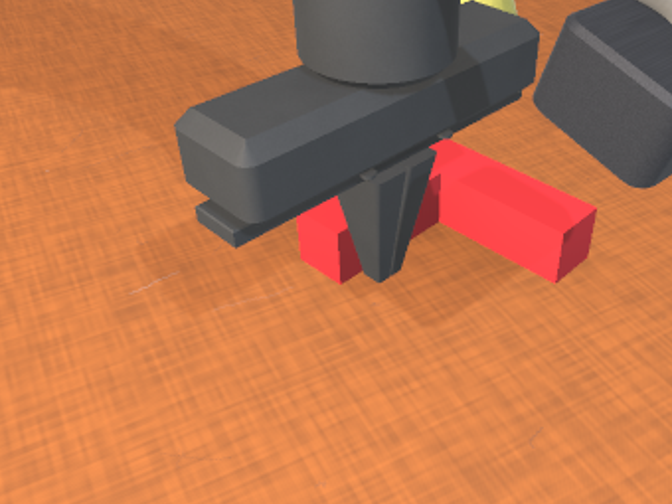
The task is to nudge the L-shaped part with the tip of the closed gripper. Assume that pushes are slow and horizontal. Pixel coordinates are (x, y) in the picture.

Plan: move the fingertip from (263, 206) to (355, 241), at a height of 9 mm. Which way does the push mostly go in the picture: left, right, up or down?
right

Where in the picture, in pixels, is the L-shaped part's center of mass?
(443, 208)

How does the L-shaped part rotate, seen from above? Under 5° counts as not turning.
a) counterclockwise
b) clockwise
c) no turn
a
